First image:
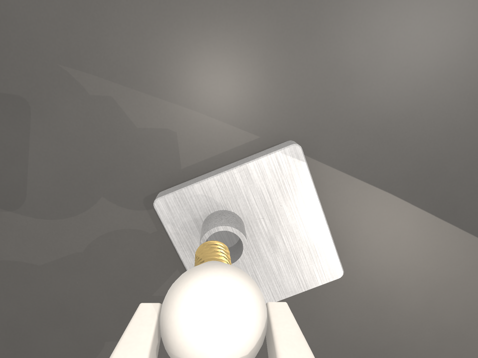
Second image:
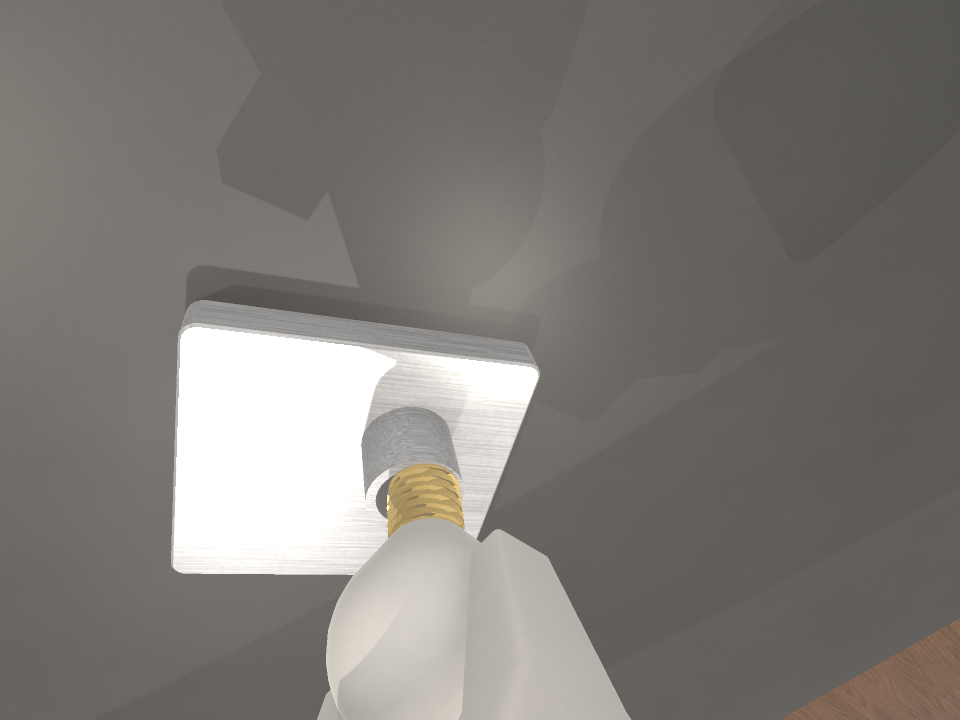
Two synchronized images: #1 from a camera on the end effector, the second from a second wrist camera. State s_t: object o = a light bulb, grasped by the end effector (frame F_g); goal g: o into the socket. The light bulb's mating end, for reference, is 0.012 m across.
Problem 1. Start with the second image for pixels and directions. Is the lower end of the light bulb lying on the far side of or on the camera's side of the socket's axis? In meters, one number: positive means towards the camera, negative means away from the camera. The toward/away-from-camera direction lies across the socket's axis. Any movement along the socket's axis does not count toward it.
0.0037

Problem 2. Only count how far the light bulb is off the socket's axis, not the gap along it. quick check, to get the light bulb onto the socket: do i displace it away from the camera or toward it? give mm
away from the camera, 3.7 mm

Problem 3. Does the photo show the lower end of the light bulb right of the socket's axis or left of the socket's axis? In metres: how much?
right, 0.0015 m

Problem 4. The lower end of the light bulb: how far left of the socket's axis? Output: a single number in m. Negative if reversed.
-0.0015

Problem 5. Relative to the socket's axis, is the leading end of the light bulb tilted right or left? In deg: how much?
right, 4°

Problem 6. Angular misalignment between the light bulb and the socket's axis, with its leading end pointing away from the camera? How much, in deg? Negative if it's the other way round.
1
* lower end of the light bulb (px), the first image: [212, 254]
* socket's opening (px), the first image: [223, 248]
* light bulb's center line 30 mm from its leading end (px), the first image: [214, 324]
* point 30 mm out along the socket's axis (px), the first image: [225, 307]
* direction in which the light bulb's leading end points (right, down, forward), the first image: [-0.09, -0.35, 0.93]
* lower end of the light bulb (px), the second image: [423, 488]
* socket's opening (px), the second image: [415, 497]
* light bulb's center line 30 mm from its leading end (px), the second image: [436, 660]
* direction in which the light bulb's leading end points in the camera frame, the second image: [-0.13, -0.55, 0.82]
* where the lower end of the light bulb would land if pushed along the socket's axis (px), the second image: [422, 480]
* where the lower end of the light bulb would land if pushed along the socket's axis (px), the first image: [212, 252]

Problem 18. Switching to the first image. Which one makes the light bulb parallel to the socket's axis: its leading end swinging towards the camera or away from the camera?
away

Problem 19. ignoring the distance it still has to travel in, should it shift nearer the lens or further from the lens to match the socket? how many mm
nearer the lens, 1.3 mm

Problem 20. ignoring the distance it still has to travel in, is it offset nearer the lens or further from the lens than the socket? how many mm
further from the lens, 1.3 mm
